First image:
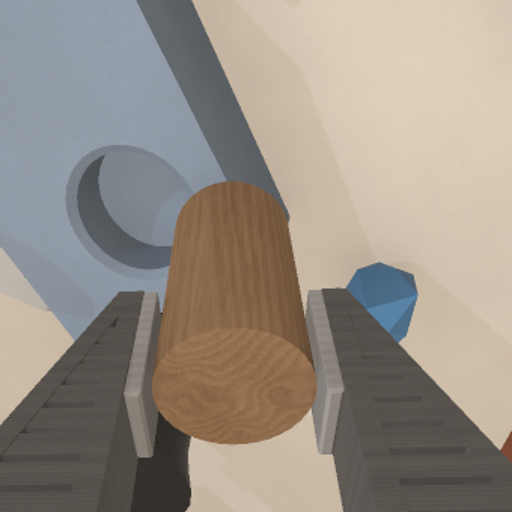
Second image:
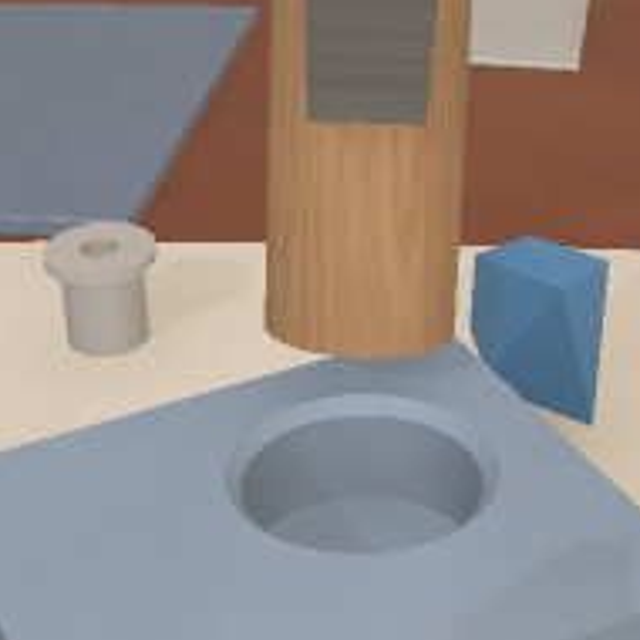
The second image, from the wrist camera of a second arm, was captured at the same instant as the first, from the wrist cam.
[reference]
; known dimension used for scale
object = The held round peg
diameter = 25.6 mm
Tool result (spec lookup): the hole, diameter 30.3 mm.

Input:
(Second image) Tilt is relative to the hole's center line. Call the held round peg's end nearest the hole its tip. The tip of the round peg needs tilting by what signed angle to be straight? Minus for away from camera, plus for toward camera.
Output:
-12°
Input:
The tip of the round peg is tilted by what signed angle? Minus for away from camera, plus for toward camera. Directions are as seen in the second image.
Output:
+12°
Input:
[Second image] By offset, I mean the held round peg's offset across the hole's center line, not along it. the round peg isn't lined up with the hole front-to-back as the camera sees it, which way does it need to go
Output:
forward, toward the camera
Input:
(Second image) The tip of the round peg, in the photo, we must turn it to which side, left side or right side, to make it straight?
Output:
right
